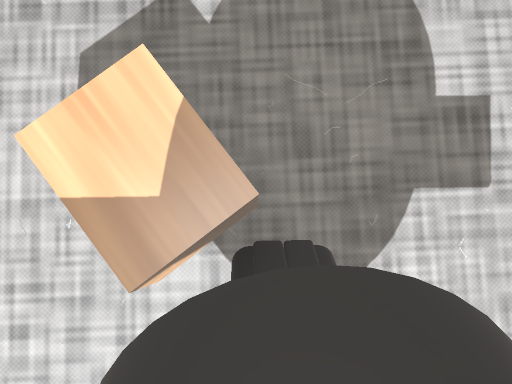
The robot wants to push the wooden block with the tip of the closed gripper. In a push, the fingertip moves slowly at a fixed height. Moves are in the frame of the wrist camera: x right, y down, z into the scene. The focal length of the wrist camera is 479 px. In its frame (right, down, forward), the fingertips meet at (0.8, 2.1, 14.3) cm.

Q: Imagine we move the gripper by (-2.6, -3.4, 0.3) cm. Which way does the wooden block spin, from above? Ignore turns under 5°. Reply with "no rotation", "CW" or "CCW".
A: CCW

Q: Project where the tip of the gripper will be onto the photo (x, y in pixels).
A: (198, 149)

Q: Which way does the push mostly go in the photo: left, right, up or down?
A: up

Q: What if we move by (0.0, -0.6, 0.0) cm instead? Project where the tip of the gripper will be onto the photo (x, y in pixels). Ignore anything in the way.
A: (282, 241)

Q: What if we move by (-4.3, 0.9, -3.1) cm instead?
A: (105, 317)

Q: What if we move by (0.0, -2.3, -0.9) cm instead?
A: (284, 184)

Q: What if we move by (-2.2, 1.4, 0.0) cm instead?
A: (209, 309)
